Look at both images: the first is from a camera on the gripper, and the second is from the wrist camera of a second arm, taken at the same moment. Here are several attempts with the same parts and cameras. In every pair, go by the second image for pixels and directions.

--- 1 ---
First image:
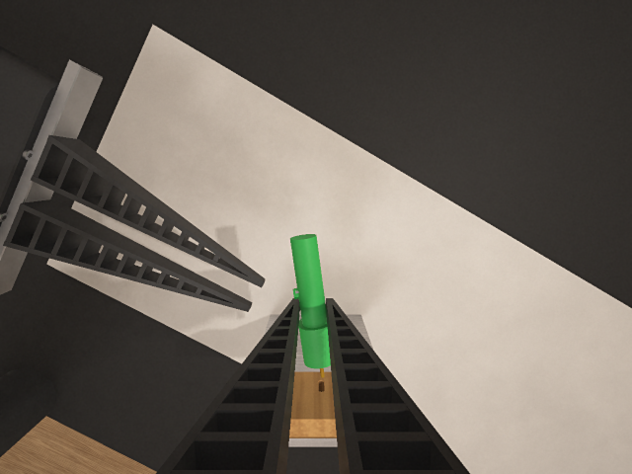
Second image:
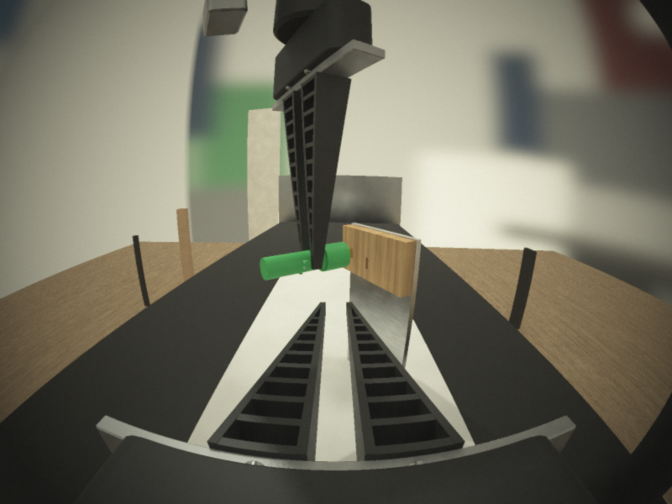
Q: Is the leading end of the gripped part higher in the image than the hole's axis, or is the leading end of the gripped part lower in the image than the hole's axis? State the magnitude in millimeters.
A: Higher, 10.3 mm
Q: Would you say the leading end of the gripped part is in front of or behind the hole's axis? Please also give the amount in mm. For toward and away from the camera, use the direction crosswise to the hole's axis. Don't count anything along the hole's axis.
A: In front, 3.2 mm
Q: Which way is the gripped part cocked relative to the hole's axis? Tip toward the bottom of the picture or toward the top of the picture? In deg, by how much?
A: Up, 2.7°
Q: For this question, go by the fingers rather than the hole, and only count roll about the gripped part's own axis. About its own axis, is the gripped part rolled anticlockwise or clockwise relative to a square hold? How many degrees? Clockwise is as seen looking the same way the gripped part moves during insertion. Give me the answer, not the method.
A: Anticlockwise, 3.2°

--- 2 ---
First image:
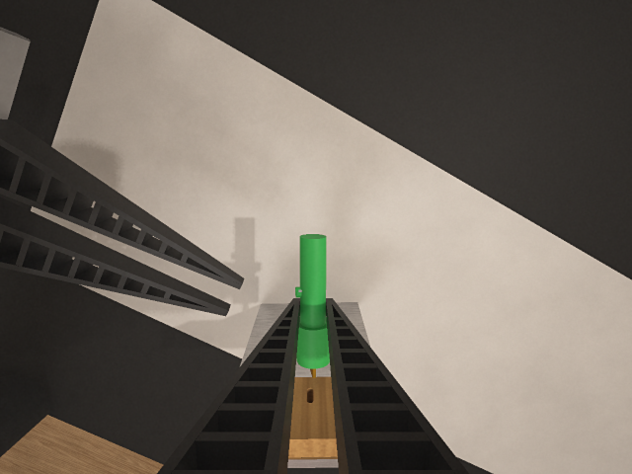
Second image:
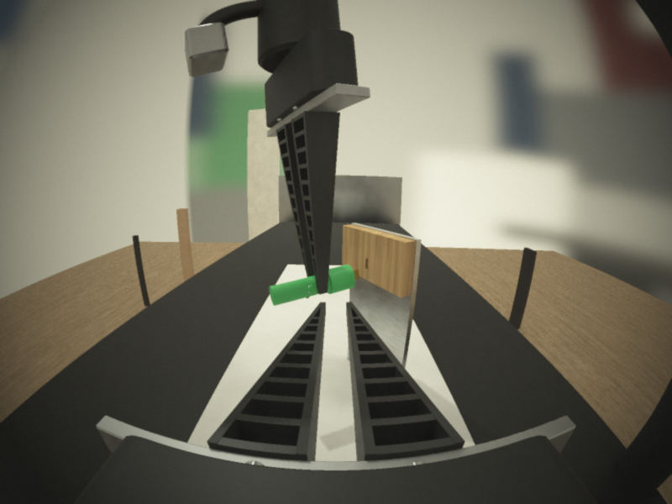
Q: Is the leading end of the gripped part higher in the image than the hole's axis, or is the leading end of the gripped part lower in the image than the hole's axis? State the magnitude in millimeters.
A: Lower, 6.9 mm
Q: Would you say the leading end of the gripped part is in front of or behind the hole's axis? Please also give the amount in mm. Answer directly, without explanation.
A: Behind, 4.2 mm
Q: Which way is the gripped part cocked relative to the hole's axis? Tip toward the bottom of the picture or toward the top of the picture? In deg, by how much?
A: Up, 4.4°
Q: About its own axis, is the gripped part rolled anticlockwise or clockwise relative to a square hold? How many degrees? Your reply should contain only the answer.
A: Anticlockwise, 9.9°

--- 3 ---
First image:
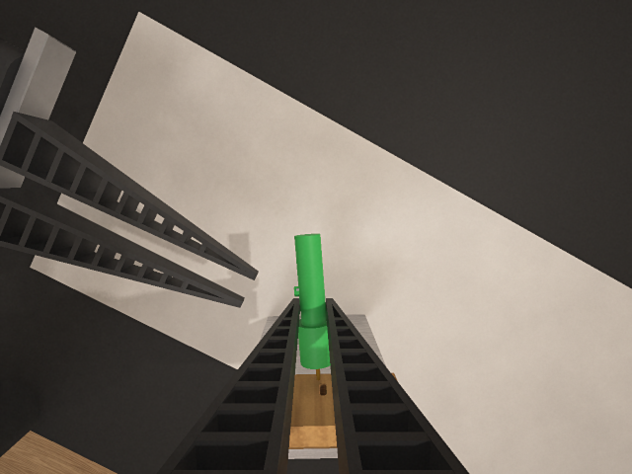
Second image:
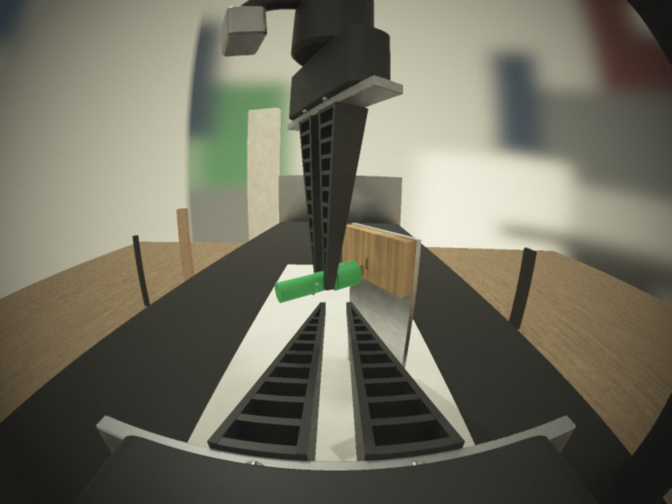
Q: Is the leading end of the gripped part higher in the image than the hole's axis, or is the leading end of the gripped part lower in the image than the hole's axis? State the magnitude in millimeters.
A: Lower, 4.5 mm
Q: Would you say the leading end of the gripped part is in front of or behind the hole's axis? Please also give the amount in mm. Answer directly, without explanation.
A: In front, 0.5 mm
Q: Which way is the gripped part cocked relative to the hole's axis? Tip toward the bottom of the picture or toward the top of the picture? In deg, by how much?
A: Up, 4.9°
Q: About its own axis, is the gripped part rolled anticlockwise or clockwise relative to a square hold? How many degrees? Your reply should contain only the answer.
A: Clockwise, 0.2°

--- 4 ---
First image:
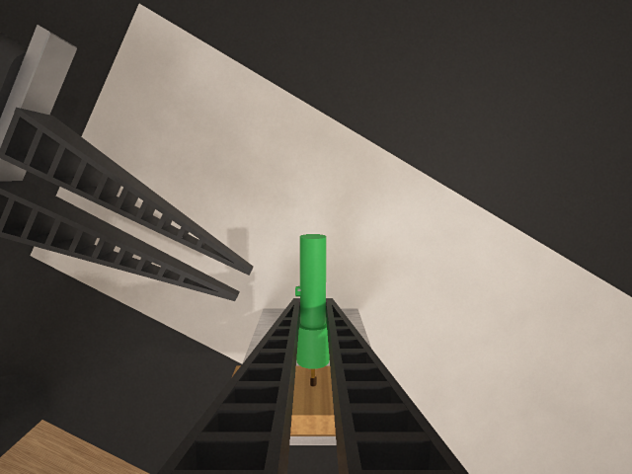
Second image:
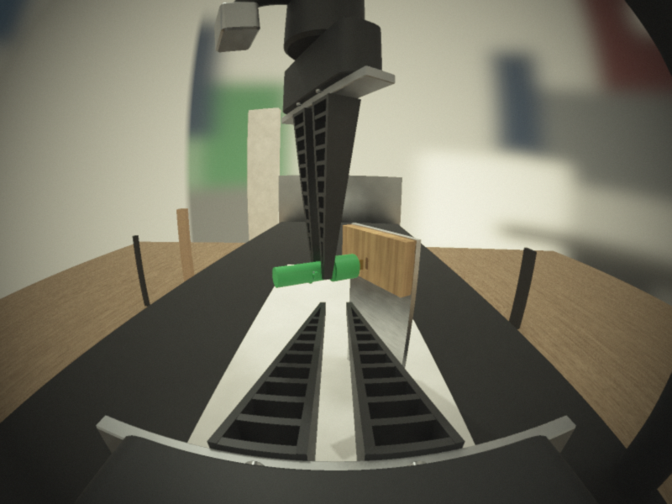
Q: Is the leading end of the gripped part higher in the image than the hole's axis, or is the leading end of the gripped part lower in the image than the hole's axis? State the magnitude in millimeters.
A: 0.0 mm
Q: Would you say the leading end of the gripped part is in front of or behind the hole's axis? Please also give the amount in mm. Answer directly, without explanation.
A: 0.0 mm
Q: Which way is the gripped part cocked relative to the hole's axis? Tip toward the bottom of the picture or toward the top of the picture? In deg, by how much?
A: 0.0°
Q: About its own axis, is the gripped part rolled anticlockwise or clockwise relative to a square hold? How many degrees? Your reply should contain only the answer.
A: 0.0°

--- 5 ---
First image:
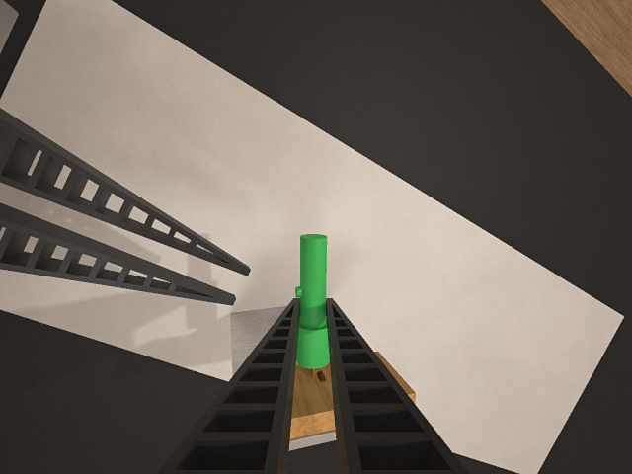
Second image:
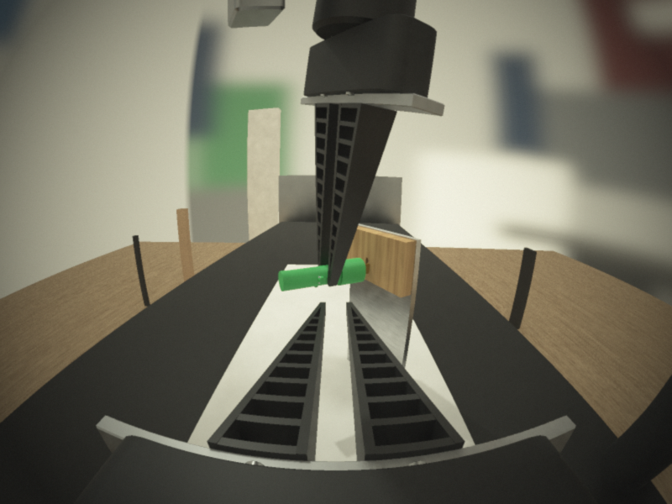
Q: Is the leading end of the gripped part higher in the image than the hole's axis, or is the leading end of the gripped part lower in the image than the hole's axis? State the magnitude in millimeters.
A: Lower, 4.0 mm
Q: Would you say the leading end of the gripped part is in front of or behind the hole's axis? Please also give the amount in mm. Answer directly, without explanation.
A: In front, 2.5 mm
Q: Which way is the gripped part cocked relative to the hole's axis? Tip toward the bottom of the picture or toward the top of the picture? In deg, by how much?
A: Down, 0.7°
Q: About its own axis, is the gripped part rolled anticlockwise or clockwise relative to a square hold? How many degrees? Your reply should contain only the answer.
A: Anticlockwise, 10.2°
